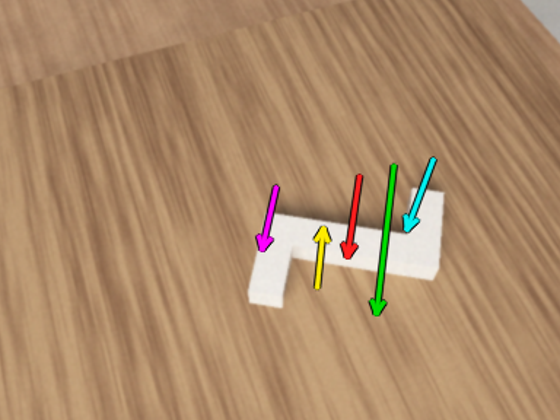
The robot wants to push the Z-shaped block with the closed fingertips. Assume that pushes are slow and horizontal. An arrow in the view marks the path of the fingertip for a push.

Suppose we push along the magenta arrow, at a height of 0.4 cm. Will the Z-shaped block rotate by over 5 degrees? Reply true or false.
true

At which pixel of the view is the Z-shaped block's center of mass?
(349, 246)

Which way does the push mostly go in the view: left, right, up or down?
down
